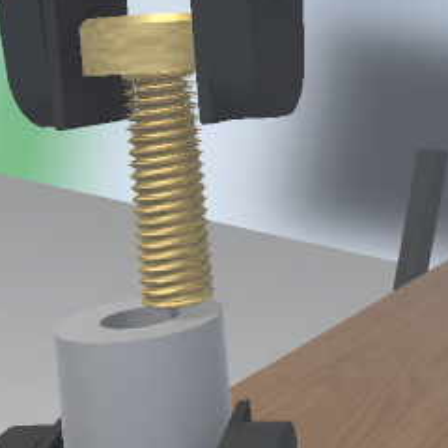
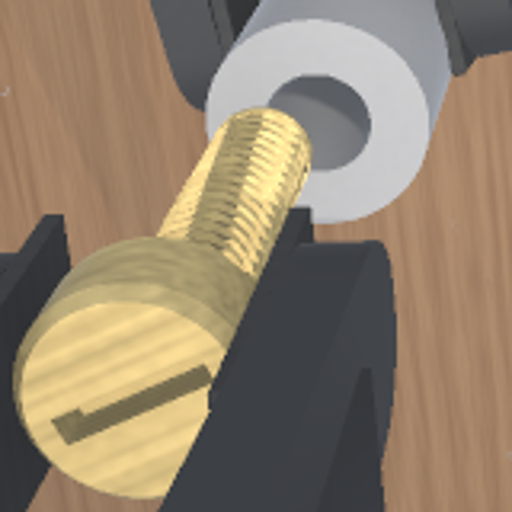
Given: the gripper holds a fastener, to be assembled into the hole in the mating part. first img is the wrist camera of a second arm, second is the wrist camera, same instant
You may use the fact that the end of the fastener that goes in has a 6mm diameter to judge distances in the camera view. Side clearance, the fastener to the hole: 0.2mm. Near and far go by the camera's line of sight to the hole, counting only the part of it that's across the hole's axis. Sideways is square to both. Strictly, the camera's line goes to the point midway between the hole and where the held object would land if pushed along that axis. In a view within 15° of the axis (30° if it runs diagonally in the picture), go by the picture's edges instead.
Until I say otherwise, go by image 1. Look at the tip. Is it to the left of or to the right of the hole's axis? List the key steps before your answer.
Tip at (178, 299), hole at (140, 317)
Gap along the axis ≈ 1.2 mm
Pushed straight in, it lands at (179, 313)
Its miss has a component of 39.6 px to the right
Scale that way ≈ 12.78 px/mm
Offset = 39.6 / 12.78 = 3.1 mm
Answer: Right
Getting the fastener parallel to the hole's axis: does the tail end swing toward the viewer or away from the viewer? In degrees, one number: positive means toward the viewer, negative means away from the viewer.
0
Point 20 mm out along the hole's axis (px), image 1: (119, 75)
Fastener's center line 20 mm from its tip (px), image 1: (157, 57)
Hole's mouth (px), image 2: (317, 123)
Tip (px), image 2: (264, 150)
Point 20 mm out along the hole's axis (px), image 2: (224, 322)
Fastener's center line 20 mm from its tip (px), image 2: (156, 356)
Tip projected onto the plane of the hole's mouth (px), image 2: (269, 140)
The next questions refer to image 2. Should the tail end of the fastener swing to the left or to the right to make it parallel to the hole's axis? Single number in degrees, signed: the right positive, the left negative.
0
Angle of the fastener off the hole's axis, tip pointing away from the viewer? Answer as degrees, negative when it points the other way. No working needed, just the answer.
0
